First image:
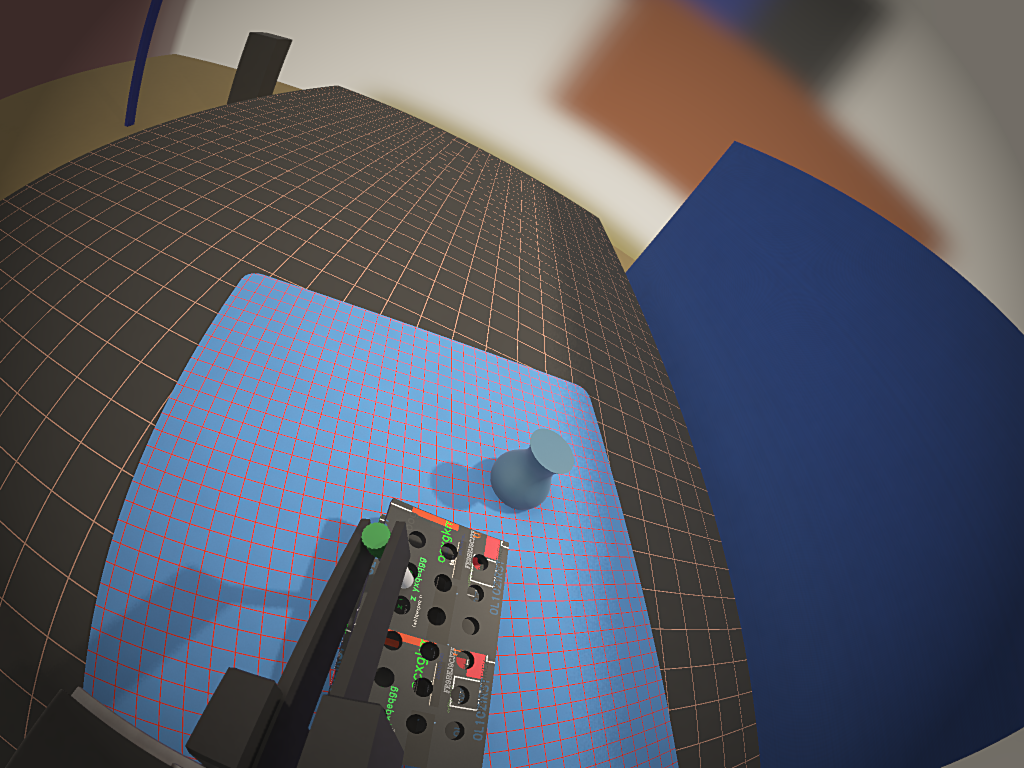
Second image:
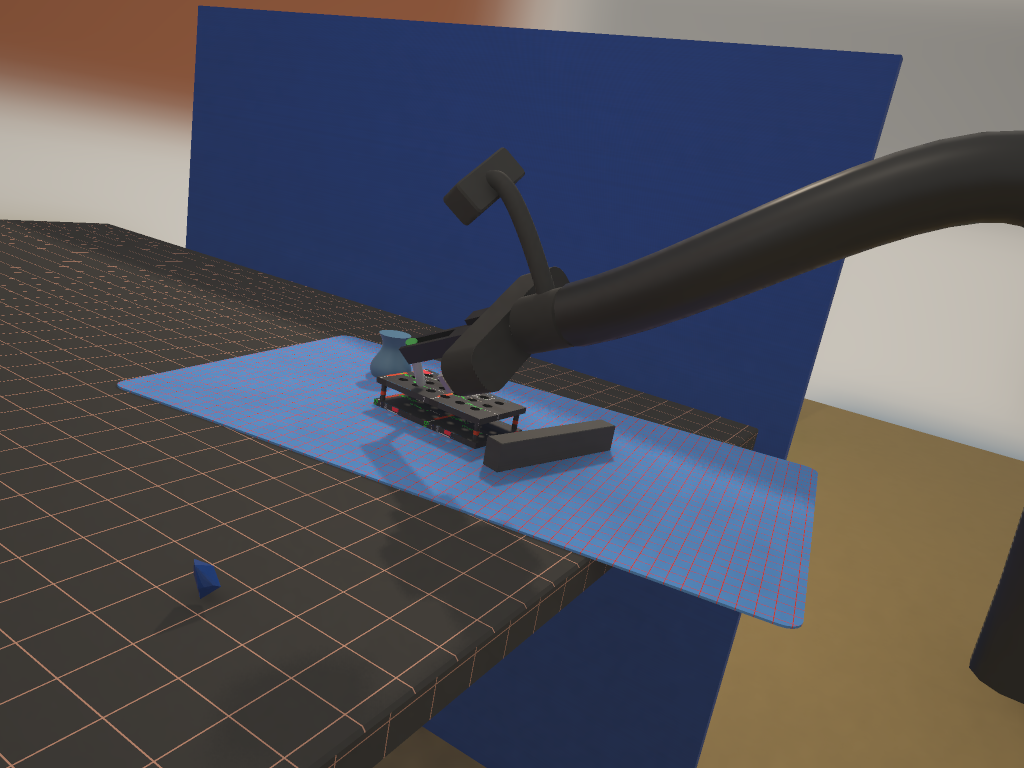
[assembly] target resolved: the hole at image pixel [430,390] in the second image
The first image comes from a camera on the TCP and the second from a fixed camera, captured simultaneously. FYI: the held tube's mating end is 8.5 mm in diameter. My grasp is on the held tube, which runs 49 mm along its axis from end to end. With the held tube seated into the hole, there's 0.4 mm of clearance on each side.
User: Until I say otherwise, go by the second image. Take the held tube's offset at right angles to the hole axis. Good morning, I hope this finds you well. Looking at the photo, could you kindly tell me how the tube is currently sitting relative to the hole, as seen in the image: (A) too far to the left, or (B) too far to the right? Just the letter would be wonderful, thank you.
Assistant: A
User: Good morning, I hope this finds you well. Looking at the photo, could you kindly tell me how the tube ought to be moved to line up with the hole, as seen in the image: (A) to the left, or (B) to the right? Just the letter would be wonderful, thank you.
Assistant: B
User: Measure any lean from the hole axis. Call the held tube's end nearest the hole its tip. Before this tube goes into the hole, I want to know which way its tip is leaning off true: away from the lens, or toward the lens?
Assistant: Away from the lens
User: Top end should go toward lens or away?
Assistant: away
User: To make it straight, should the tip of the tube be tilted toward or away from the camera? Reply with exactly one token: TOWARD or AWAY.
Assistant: TOWARD
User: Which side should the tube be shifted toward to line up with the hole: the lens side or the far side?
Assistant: the lens side
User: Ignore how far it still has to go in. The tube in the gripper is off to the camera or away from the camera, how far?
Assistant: Away from the camera, 6 mm.
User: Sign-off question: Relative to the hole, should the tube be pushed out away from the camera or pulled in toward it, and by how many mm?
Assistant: In toward the camera, 6 mm
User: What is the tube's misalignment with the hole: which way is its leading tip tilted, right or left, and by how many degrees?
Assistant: Right, 15.9 degrees
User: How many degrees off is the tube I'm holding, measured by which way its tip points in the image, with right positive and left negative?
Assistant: 15.9°
